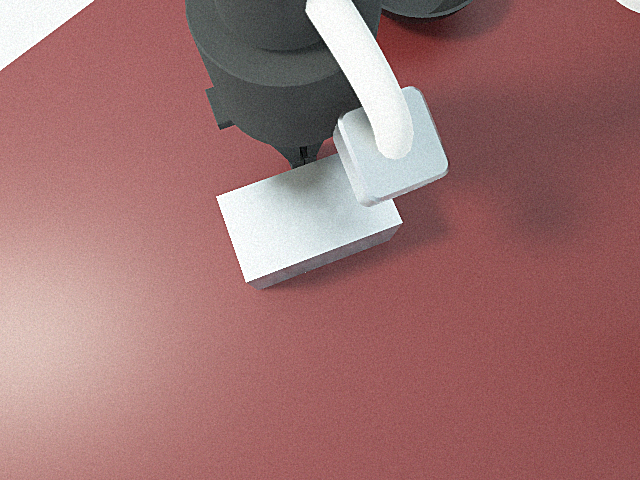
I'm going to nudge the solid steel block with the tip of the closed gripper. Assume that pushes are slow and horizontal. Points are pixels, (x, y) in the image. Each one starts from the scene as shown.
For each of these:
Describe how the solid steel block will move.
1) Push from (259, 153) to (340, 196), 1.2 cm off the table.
It slides, and turns clockwise by about 20° (seen from above).
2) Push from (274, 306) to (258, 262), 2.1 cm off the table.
It slides, and turns clockwise by about 20° (seen from above).
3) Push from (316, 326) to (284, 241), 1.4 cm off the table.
It slides, and turns clockwise by about 15° (seen from above).
